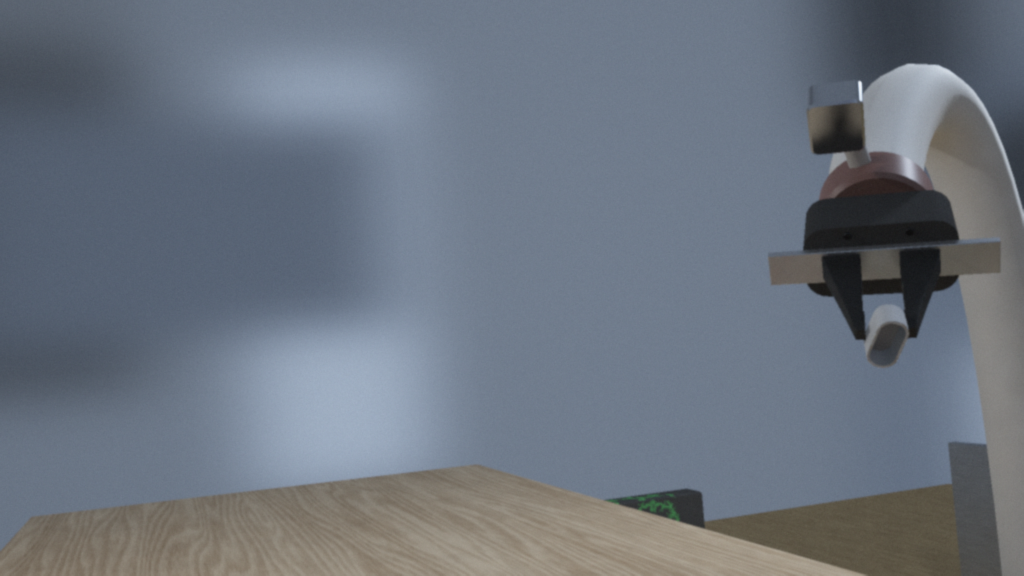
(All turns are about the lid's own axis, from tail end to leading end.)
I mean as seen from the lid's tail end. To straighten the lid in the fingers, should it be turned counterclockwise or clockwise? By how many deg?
22° clockwise

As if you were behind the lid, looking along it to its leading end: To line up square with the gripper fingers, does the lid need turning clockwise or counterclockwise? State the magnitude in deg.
22° clockwise
